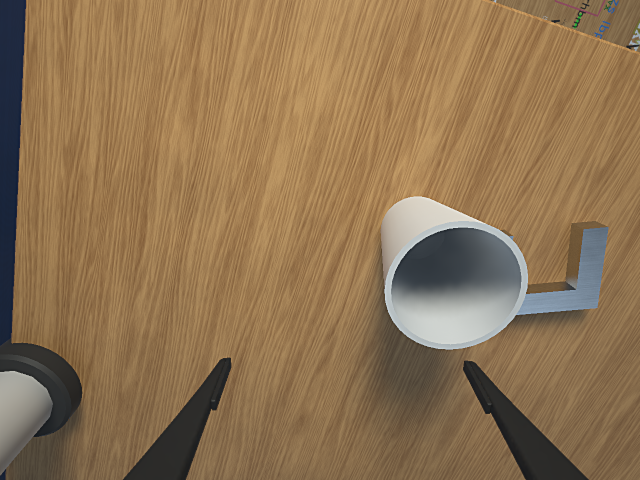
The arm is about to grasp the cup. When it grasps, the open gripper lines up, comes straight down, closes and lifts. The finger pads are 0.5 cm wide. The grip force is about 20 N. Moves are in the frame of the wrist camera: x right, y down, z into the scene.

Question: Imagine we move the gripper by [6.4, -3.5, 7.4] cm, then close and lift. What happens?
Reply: It's held firmly, and lifts cleanly.

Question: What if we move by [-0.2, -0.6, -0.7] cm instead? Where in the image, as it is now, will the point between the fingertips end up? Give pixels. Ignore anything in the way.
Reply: [341, 354]

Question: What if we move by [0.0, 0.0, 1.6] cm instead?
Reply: [344, 352]

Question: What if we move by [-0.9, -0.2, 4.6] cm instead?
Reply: [322, 330]

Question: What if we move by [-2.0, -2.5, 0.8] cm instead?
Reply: [297, 297]

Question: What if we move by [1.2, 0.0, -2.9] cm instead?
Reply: [388, 390]

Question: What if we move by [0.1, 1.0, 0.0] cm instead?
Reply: [349, 388]

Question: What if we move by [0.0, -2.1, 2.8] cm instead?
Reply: [343, 300]
